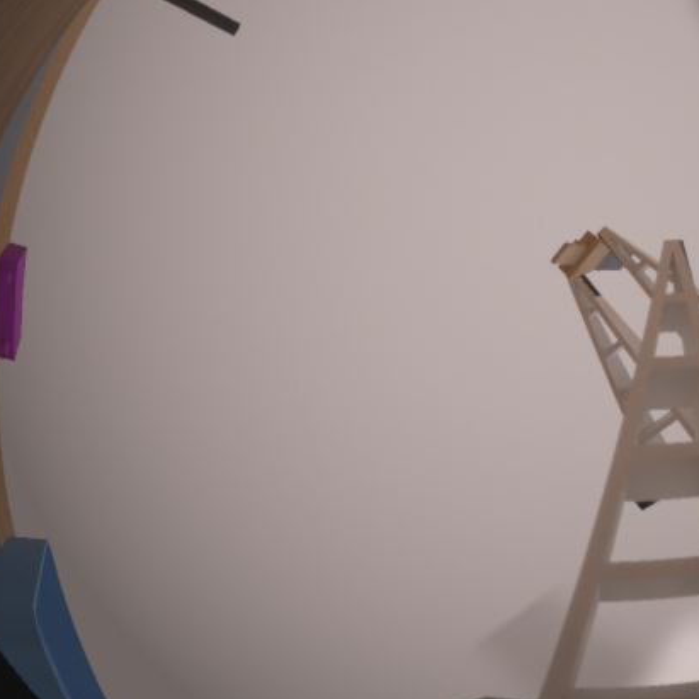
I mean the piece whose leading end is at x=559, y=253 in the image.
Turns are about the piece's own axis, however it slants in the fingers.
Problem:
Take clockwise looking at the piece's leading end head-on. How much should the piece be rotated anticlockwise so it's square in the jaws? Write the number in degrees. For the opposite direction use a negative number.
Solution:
-6
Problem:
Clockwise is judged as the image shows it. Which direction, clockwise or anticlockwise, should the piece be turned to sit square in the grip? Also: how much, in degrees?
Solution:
Clockwise, 6 degrees
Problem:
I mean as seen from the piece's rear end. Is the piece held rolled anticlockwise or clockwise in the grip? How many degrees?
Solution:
Clockwise, 6 degrees
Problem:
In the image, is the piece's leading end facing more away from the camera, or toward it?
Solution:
Toward
